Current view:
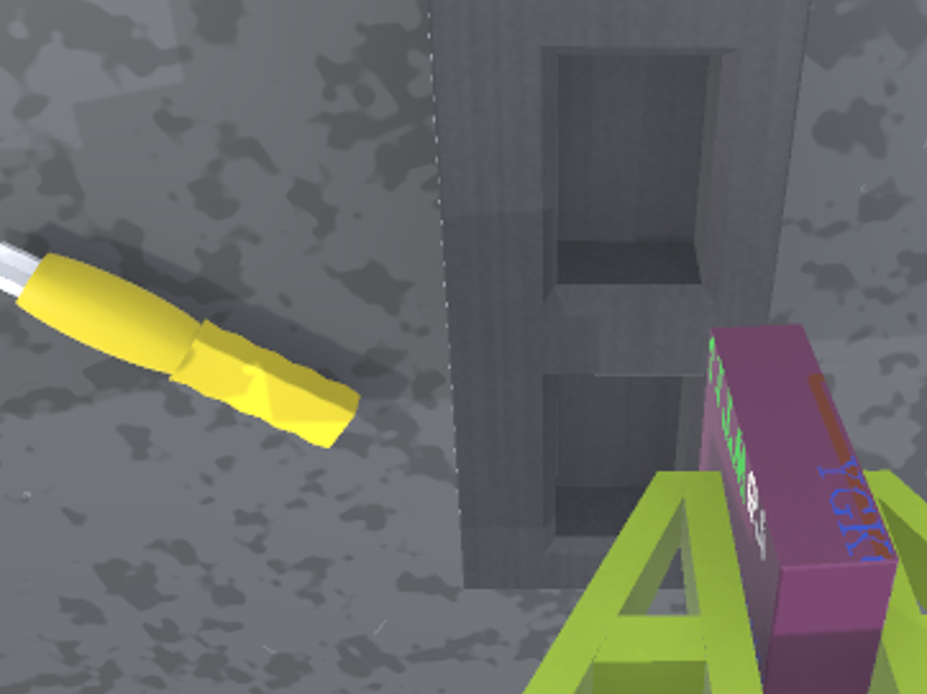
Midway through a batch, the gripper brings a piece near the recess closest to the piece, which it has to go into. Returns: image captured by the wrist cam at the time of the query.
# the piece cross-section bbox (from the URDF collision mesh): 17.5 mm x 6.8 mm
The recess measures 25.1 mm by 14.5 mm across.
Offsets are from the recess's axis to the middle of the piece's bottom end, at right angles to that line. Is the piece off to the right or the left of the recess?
It's off to the right.

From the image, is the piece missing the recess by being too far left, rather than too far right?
No

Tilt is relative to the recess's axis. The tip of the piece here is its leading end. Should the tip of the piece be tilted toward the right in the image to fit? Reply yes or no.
yes

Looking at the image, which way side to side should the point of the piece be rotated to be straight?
Right

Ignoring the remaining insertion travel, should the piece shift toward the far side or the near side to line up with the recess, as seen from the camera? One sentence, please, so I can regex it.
It should shift toward the near side.

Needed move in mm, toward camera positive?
9.3 mm
